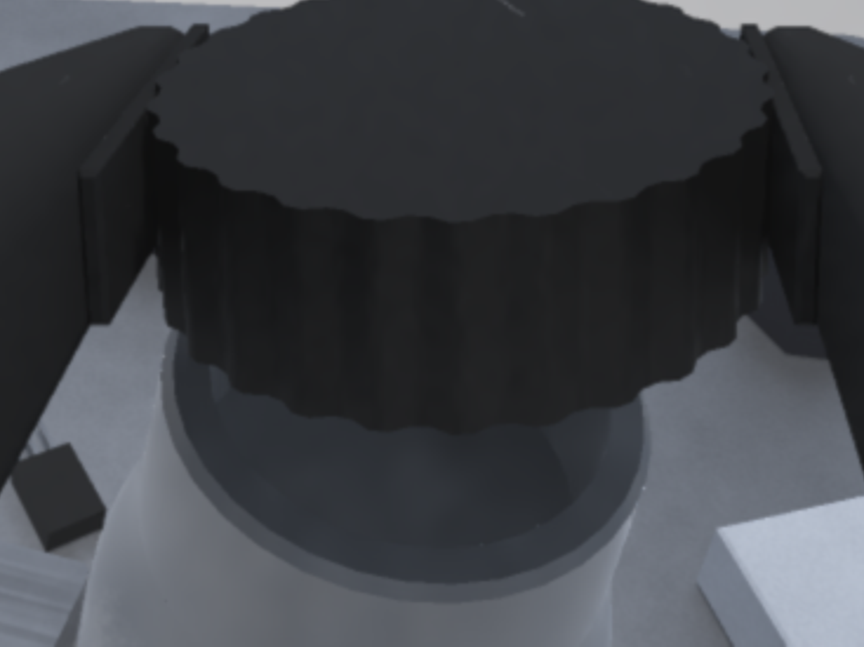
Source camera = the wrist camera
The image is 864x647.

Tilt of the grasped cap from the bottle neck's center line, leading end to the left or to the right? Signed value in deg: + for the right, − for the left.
+15
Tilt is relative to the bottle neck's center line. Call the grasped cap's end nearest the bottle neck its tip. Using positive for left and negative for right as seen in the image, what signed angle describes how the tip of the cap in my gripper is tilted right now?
-15°
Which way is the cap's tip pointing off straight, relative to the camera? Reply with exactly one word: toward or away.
toward
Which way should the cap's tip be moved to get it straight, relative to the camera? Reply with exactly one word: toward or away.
away
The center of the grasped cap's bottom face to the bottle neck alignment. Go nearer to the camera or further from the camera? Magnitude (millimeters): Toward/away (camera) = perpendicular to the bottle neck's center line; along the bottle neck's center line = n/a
0.4 mm nearer
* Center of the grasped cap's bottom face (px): [467, 241]
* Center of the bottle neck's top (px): [415, 371]
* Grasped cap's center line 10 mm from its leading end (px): [466, 131]
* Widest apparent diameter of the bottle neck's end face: 478 px
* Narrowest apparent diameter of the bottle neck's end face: 353 px
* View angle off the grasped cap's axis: 61°
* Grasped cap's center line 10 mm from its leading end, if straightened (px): [494, 142]
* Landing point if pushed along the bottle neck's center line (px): [431, 373]
